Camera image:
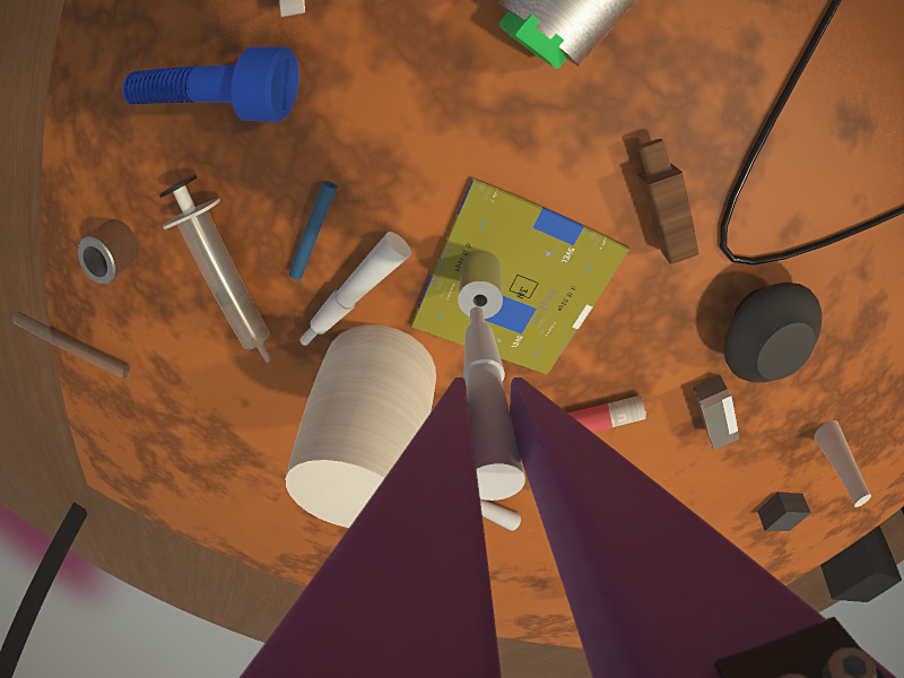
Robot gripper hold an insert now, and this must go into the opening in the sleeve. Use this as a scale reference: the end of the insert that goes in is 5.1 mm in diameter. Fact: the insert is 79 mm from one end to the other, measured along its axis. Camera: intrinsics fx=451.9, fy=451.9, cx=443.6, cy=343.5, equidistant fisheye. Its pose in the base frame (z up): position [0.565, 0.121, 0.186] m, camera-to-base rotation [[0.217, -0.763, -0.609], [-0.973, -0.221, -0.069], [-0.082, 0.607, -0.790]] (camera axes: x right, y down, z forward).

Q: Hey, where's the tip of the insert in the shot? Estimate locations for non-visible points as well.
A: (476, 311)
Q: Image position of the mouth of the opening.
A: (480, 300)
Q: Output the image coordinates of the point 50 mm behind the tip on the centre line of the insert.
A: (486, 401)
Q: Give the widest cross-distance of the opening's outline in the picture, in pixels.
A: 14 px
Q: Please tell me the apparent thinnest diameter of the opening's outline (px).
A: 12 px
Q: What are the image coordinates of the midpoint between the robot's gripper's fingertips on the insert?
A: (487, 401)
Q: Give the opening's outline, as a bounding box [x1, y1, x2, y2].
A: [473, 294, 487, 306]
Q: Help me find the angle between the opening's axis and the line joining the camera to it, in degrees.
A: 32°
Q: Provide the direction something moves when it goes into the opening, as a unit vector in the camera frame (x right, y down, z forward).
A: [0.08, -0.61, 0.79]
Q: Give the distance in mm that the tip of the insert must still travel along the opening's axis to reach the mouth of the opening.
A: 12 mm
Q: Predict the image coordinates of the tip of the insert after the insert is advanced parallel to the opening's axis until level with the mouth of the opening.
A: (477, 295)
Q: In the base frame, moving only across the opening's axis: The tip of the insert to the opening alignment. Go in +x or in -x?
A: -x
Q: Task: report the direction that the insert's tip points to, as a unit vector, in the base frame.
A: [-0.06, 0.07, -1.00]
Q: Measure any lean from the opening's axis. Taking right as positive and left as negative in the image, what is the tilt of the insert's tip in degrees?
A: -5°
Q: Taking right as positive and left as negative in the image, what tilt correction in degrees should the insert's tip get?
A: 5°
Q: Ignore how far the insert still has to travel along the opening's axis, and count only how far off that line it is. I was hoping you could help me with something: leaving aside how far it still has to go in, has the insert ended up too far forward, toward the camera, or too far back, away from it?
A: forward
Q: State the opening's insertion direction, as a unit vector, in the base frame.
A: [0.00, 0.00, -1.00]
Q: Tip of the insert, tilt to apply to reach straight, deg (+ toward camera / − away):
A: 3°
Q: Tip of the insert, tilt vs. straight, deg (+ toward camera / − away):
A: -3°
